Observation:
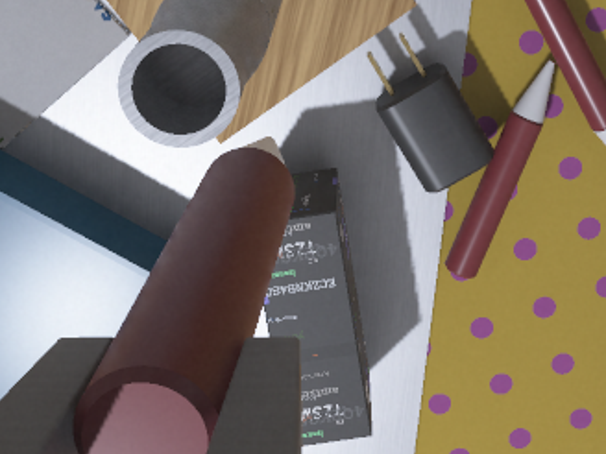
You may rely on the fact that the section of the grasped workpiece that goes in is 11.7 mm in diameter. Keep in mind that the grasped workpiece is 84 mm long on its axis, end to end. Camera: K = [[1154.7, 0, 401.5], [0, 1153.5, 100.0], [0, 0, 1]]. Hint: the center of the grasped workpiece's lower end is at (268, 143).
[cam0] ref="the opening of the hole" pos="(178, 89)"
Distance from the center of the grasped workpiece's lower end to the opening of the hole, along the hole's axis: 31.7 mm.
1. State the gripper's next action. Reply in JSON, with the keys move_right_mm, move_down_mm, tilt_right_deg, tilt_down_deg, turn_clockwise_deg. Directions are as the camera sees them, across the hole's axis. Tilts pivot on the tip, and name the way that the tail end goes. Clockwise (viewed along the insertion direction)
{"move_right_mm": -17.8, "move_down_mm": -1.0, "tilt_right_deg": 3, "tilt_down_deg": 0, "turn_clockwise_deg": 0}
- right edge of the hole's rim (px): (226, 89)
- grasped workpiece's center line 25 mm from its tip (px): (245, 198)
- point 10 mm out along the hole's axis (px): (170, 103)
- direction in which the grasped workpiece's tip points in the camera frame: [0.01, -0.26, 0.97]
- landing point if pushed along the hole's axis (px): (279, 93)
